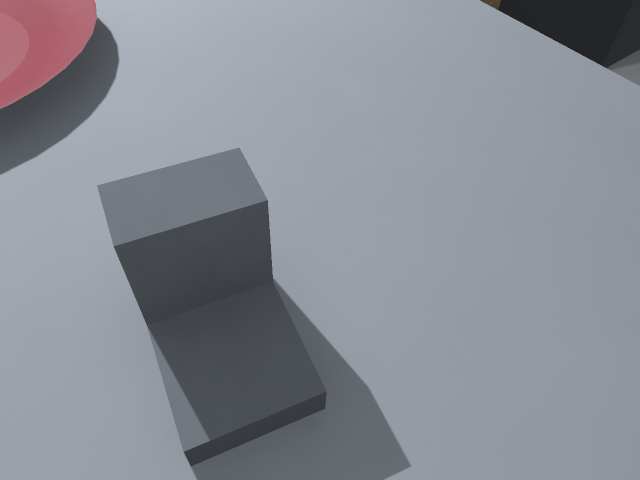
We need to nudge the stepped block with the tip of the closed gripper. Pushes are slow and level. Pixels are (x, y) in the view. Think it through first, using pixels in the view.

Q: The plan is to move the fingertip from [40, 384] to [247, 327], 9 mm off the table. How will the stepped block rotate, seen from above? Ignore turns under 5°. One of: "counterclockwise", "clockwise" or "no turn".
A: Center of mass: [207, 284]
Looking along the push, its line passes 15 mm right of the center of mass.
Pushing on the right turns it counterclockwise.
Answer: counterclockwise
